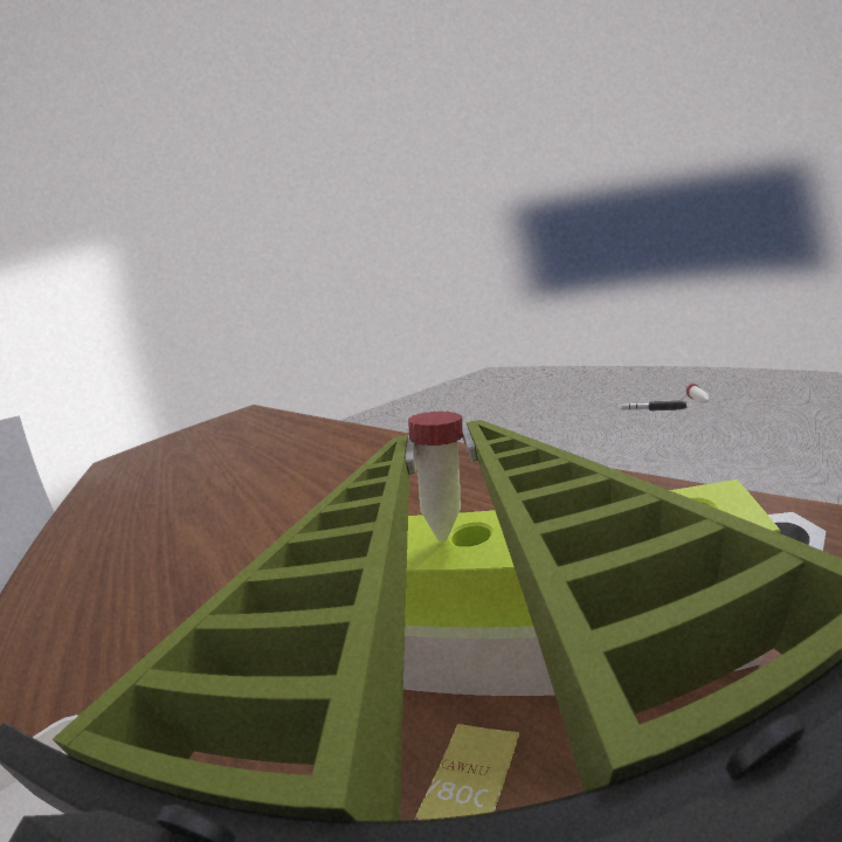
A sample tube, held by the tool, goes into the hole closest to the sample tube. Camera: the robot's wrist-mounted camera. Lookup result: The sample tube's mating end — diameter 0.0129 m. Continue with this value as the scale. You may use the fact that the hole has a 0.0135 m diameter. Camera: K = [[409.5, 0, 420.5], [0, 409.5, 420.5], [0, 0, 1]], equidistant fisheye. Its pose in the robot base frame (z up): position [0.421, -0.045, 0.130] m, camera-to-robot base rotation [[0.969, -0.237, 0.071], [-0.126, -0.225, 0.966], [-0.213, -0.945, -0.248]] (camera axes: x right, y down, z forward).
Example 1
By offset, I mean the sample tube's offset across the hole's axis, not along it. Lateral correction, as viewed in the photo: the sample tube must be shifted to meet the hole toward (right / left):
Right
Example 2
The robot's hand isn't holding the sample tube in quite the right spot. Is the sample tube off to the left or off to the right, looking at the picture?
It's off to the left.
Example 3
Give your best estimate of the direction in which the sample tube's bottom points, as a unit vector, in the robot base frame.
[-0.14, 0.02, -0.99]
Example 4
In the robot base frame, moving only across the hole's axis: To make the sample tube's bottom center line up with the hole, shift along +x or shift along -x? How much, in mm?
+x, 10 mm
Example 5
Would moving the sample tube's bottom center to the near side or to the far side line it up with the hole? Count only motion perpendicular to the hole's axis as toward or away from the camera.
far side
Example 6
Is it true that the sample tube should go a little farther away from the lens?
Yes
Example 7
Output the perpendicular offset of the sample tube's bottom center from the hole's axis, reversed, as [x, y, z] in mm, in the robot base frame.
[9.7, 0.7, 0.0]
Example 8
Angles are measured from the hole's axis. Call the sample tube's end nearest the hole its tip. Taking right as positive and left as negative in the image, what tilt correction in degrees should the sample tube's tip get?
8°
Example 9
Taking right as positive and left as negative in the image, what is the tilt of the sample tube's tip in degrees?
-8°
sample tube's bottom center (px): (442, 539)
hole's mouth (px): (470, 533)
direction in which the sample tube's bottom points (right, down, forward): [0.07, 0.96, 0.26]
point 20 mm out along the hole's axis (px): (460, 481)
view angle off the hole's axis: 59 deg
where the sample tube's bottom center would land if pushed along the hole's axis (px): (443, 542)
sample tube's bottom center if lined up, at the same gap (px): (469, 530)
